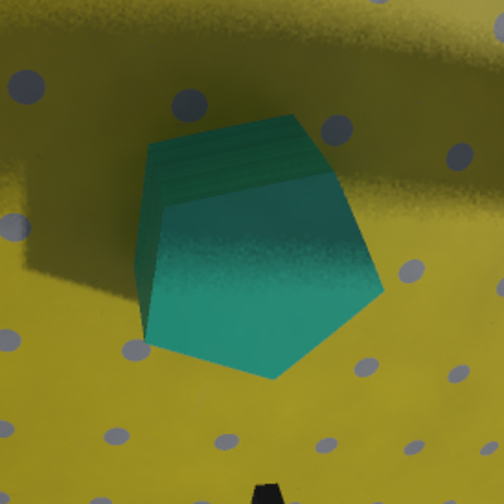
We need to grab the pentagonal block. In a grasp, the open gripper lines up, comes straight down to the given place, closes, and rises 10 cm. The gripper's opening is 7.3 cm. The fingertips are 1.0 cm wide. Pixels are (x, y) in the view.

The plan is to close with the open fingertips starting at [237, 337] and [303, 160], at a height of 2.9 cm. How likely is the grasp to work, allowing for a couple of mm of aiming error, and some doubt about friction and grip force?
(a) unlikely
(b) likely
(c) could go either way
a
